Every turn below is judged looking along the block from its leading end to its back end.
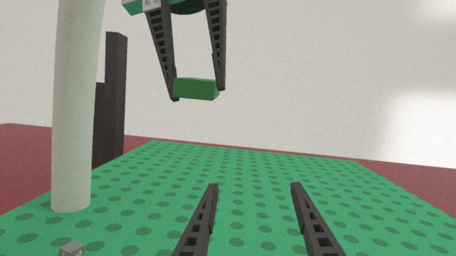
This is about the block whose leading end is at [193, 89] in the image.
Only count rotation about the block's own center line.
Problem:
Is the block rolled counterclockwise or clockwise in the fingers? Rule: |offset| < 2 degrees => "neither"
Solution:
clockwise
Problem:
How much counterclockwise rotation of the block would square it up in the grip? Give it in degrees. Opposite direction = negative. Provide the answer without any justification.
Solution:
18.2
